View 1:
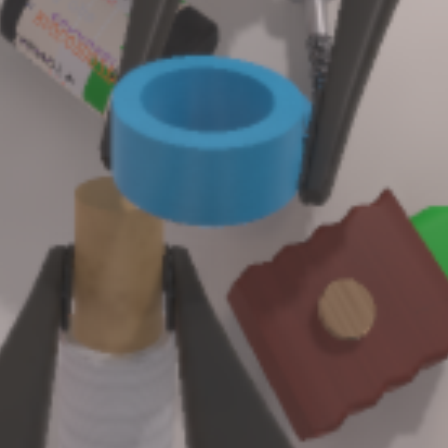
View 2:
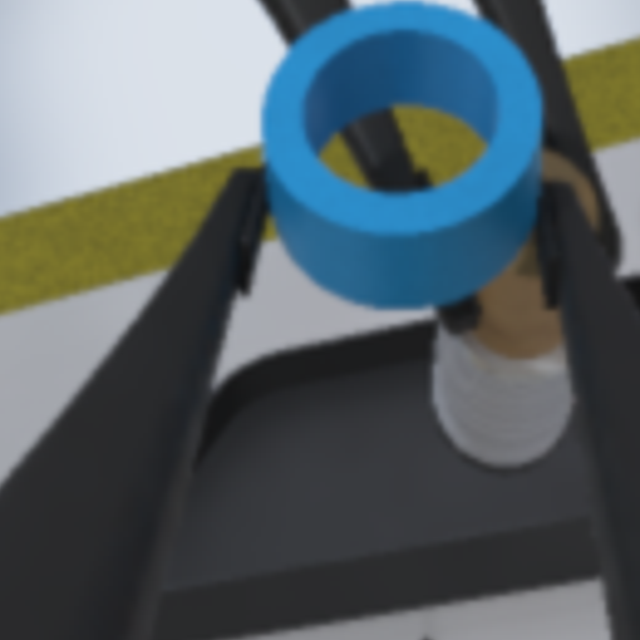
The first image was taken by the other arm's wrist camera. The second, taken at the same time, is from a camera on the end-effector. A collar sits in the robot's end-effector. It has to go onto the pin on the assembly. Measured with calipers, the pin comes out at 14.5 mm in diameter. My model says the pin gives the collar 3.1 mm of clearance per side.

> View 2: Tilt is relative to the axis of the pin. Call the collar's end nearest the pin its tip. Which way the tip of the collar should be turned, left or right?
It should be turned to the left.
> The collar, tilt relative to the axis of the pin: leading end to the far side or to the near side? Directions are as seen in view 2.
Near side
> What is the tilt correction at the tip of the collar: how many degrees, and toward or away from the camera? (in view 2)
10.3° away from the camera
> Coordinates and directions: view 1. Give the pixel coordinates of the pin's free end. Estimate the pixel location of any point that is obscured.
[119, 192]
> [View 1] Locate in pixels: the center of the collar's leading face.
[205, 170]
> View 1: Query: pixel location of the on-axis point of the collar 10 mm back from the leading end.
[206, 111]
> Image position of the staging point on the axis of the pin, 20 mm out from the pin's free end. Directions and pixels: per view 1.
[120, 69]
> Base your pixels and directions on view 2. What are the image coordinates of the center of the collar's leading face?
[404, 184]
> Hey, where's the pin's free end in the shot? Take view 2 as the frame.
[533, 211]
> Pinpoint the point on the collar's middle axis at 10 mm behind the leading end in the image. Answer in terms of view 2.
[401, 122]
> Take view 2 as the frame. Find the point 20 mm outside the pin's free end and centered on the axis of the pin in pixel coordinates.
[549, 120]
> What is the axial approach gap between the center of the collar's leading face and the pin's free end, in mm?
5.7
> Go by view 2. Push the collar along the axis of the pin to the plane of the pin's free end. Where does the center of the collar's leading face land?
[403, 208]
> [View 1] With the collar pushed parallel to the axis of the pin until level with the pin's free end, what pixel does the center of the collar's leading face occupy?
[205, 206]
